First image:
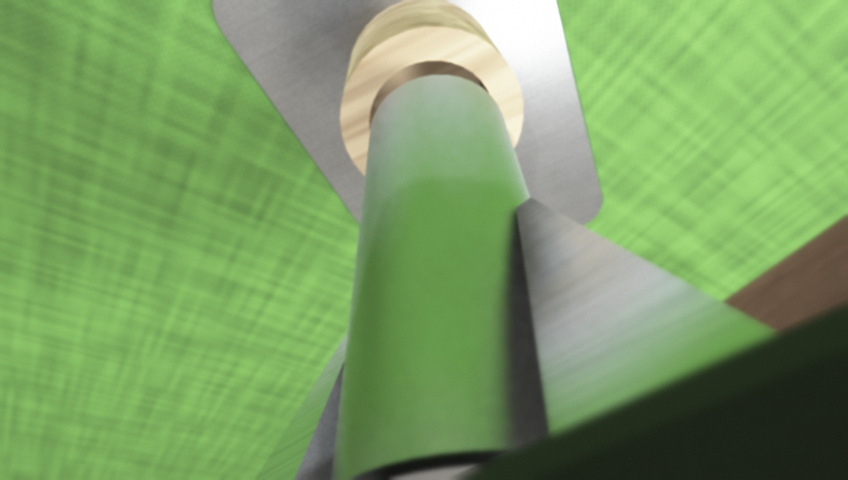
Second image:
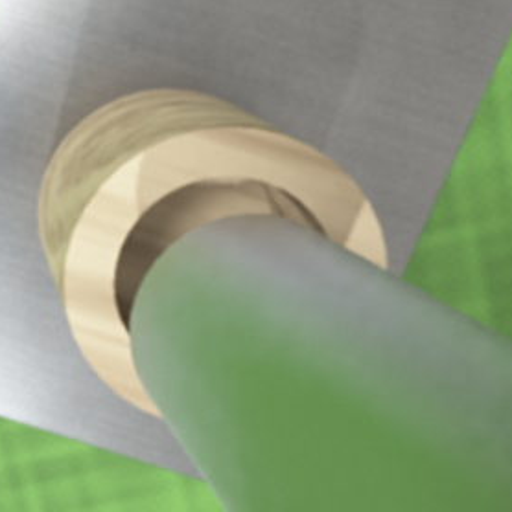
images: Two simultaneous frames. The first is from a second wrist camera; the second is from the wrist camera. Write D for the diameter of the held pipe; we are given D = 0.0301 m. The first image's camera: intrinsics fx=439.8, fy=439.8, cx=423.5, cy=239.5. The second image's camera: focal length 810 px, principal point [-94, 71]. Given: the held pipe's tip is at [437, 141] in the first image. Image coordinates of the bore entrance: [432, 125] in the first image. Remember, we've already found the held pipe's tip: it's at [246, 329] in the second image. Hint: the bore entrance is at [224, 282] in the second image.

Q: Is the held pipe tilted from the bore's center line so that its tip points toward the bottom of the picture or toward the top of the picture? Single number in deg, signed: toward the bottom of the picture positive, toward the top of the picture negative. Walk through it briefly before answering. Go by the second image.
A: Tip at [246, 329]
30 mm back along its center line: [402, 472]
If it were straight, that would be at [372, 484]
The difference has a component of 12.4 px toward the top of the picture
At about 10.19 px/mm, that's 12.4 / 10.19 = 1.2 mm
Its back end leans asin(1.2 / 30) = 2° that way, so its tip points toward the bottom of the picture
So: 2
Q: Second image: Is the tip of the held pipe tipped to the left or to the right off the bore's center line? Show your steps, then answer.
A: Tip at [246, 329]
30 mm back along its center line: [402, 472]
If it were straight, that would be at [372, 484]
The difference has a component of 29.9 px to the right
At about 11.41 px/mm, that's 29.9 / 11.41 = 2.6 mm
Its back end leans asin(2.6 / 30) = 5° that way, so its tip points to the left
So: Left
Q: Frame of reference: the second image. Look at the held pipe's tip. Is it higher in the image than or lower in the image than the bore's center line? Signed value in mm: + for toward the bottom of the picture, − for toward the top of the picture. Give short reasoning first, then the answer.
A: Tip at [246, 329], bore at [224, 282]
Gap along the axis ≈ 12.0 mm
Pushed straight in, it lands at [214, 289]
Its miss has a component of 7.6 px toward the bottom of the picture
Scale that way ≈ 6.73 px/mm
Offset = 7.6 / 6.73 = 1.1 mm
So: 1.1
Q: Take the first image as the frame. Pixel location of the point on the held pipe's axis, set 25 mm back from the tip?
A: [445, 215]
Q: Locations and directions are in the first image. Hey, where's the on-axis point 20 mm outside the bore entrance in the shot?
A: [440, 165]
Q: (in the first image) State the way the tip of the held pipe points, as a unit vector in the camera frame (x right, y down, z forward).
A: [-0.03, -0.70, 0.72]
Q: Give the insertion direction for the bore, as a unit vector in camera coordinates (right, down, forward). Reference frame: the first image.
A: [-0.07, -0.63, 0.78]
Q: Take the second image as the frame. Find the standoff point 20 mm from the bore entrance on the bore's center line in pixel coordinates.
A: [284, 352]
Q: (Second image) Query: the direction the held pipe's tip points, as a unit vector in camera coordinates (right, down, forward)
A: [-0.05, -0.11, 0.99]
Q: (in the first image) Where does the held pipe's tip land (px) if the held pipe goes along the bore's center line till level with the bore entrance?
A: [433, 118]
